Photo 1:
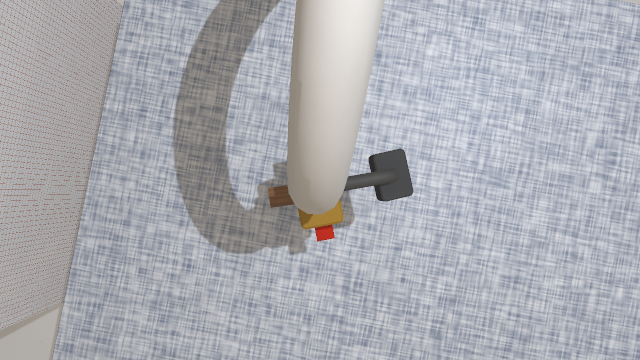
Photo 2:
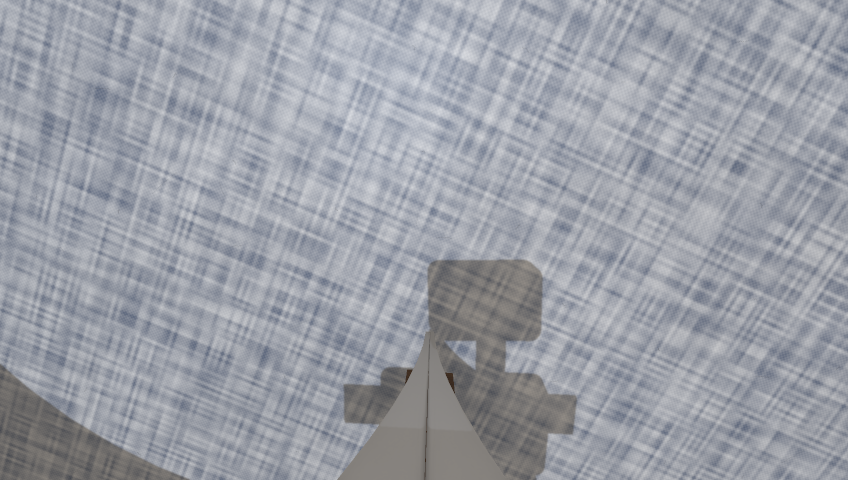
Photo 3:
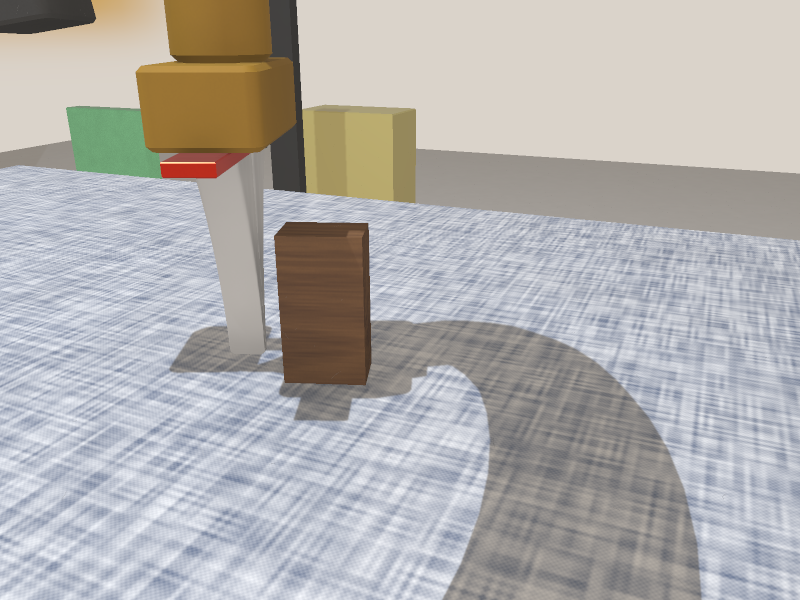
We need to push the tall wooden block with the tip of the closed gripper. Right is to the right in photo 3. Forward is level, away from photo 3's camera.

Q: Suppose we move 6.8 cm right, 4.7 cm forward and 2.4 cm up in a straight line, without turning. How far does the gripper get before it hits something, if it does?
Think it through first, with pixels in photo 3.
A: Path of the gripper's tip: (248, 352) to (386, 274)
Height above the table: 1.0 cm to 3.5 cm
After 1.5 cm, a finger hits the tall wooden block at (279, 230).
Answer: About 1.5 cm
